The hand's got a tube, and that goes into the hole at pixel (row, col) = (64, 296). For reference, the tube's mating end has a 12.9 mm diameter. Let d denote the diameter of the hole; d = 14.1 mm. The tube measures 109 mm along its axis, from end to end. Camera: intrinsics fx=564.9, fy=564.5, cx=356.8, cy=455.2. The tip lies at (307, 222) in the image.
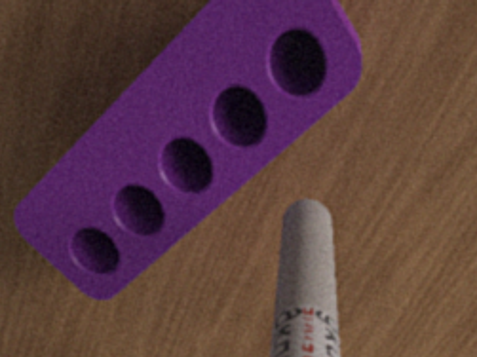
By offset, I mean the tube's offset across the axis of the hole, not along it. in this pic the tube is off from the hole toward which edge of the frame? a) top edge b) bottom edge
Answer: b

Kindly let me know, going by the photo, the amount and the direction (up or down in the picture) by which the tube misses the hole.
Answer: Down, 33.2 mm

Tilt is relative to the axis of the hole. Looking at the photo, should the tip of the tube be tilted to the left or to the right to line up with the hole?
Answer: To the right.

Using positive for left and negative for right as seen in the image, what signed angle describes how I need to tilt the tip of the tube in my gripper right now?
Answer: -3°

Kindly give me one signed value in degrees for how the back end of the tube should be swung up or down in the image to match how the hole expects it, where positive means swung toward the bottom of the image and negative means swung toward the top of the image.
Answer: -5°
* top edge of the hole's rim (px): (294, 29)
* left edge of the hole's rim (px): (269, 64)
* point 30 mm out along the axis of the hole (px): (285, 77)
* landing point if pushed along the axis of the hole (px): (311, 202)
